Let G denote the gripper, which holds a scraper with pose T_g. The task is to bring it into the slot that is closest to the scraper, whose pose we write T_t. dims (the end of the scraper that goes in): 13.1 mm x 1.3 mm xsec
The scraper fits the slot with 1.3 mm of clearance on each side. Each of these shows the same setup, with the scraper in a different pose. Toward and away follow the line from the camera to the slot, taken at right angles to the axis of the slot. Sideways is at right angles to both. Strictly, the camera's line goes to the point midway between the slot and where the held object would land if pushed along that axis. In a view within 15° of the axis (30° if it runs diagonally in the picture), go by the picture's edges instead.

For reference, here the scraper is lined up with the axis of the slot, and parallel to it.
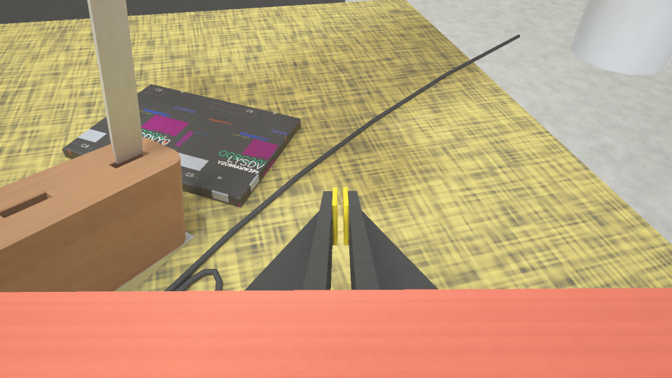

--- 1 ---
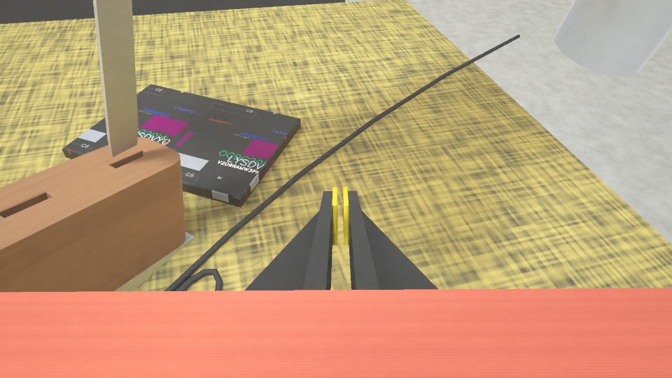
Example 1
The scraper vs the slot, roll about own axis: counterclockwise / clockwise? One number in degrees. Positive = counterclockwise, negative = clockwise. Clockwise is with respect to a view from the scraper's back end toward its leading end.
3
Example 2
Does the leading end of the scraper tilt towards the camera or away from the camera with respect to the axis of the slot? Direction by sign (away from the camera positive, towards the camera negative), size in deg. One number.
9
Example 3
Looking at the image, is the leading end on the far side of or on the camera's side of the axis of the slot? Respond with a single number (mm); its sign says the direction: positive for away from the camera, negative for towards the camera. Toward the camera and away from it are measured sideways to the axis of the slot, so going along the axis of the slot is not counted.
-1.0
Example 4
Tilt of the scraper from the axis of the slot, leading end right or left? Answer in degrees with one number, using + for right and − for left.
-3
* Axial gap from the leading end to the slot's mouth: 4.3 mm
